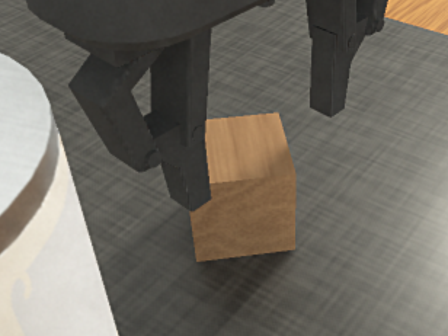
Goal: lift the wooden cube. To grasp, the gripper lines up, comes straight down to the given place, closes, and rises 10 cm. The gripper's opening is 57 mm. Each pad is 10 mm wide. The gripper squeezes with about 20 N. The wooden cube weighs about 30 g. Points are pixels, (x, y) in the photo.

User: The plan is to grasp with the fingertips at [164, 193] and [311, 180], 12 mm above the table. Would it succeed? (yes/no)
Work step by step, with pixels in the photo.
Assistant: Way in: clear.
The fingers overlap it by 25 mm from their tips.
Width at the pads: 36 mm
Once gripped, the pads press on it head-on.
Weight: about 30 g
Center of mass: [238, 186], 7 mm horizontally from the middle of where it's gripped
The pads can hold that.
Answer: yes
